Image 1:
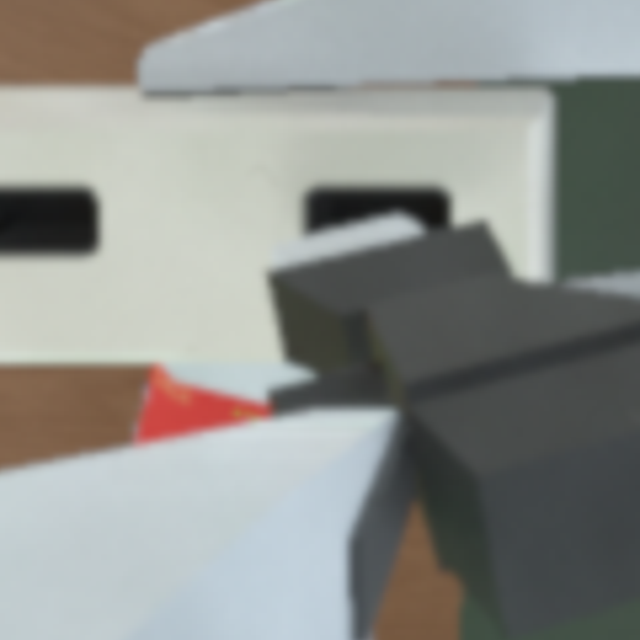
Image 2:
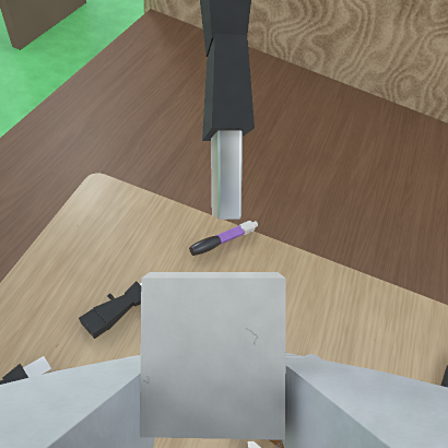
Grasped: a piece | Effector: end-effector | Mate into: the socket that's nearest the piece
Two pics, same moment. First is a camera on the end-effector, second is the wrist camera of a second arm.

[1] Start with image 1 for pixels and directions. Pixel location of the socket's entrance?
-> [377, 221]
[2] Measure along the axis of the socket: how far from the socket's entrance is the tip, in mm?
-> 16.5 mm
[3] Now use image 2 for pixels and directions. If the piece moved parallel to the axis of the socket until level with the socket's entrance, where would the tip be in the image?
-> [225, 284]
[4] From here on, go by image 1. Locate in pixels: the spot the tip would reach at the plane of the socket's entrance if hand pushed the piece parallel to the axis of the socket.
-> [363, 225]
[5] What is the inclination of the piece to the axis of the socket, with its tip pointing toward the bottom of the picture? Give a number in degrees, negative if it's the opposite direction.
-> 0
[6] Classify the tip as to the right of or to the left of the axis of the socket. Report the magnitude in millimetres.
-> 1.6 mm left
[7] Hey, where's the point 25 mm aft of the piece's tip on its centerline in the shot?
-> [406, 305]
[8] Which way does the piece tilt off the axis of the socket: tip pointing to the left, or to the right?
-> left
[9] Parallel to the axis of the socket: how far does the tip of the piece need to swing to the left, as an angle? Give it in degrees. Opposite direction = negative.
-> -21
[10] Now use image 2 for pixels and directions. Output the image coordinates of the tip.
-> [225, 217]
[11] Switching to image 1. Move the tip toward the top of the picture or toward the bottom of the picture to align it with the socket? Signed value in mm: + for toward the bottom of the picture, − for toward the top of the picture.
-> -0.4
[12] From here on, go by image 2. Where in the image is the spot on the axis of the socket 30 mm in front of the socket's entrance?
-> [227, 159]
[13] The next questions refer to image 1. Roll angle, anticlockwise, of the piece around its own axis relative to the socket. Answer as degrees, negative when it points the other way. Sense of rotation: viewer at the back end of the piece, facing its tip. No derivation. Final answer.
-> 10
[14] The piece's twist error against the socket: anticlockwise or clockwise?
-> The twist error is anticlockwise.
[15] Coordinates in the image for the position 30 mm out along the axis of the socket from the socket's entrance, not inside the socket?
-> [337, 277]
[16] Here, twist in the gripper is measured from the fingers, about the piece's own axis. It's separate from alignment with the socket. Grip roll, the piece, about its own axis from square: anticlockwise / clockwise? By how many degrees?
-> 10° anticlockwise
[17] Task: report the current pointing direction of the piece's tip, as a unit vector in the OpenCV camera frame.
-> [-0.35, -0.19, 0.92]
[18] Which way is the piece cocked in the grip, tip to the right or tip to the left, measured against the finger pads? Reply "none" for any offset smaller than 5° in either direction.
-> left
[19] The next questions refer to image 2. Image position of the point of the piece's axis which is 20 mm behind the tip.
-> [225, 125]
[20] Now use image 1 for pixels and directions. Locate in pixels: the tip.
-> [341, 254]
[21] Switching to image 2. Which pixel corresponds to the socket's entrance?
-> [226, 283]
